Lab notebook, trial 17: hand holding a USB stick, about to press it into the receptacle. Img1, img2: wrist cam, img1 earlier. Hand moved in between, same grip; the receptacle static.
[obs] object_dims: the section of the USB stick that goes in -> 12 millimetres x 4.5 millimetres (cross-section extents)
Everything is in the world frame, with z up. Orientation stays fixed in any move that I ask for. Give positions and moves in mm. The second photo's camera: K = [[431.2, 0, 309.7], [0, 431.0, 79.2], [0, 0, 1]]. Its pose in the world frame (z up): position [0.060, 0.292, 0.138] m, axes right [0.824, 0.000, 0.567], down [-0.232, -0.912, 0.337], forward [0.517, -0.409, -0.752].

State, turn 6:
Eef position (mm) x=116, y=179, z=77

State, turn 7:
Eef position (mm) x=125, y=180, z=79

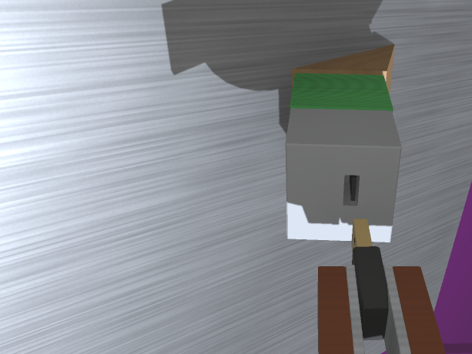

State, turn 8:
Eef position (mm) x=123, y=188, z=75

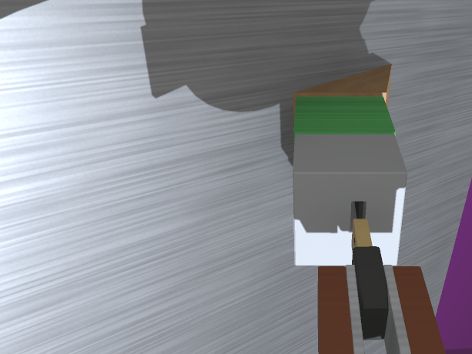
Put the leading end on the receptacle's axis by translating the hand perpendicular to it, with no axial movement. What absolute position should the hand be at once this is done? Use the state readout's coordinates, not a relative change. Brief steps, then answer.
Now at x=123, y=188, z=75
Move by x=0, y=2, z=0
x: 123 + 0 = 123
y: 188 + 2 = 190
z: 75 + 0 = 75
Final answer: x=123, y=190, z=75

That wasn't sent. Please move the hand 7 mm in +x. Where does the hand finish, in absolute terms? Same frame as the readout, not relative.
x=130, y=188, z=75
